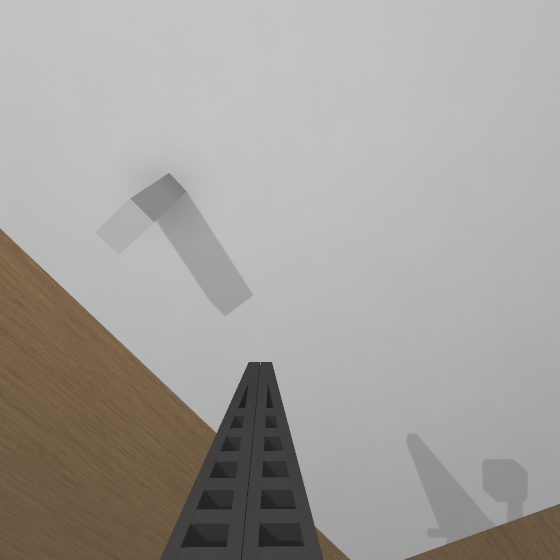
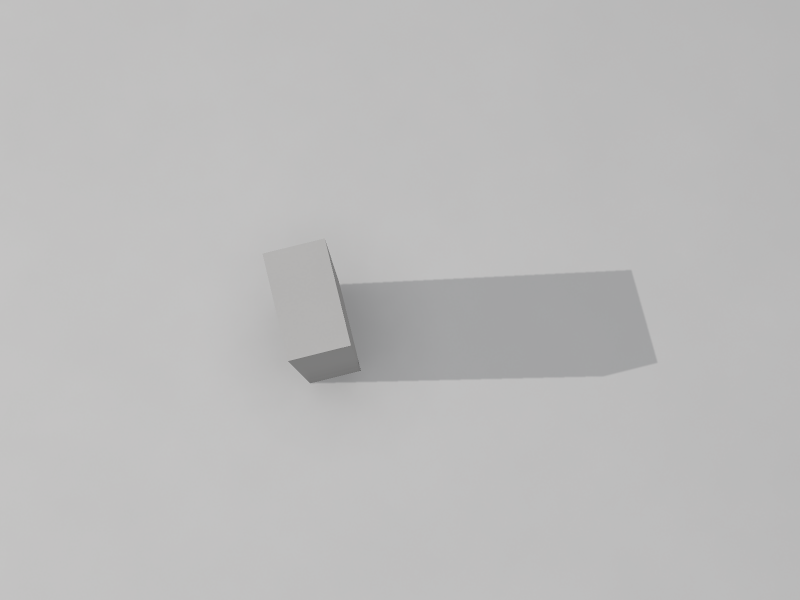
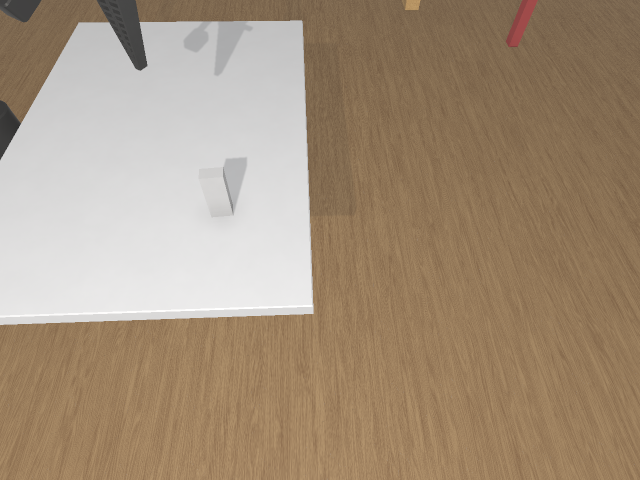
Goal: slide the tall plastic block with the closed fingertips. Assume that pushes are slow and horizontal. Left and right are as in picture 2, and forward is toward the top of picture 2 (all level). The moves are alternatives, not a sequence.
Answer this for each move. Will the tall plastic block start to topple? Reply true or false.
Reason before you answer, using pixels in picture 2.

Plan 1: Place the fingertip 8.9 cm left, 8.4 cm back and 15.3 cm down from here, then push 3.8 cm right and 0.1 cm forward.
Center of mass: (316, 318)
Path: (218, 307) to (328, 303)
The push is 7.6 cm up, and the edge of the base is 1.2 cm past the center of mass.
Tipping takes table friction over about 0.2, and most tables have more.
Answer: true

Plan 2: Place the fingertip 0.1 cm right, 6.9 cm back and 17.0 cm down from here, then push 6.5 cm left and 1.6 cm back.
Center of mass: (316, 318)
Path: (473, 274) to (293, 319)
The push is 6.0 cm up, and the edge of the base is 1.1 cm past the center of mass.
Tipping takes table friction over about 0.2, and most tables have more.
Answer: true
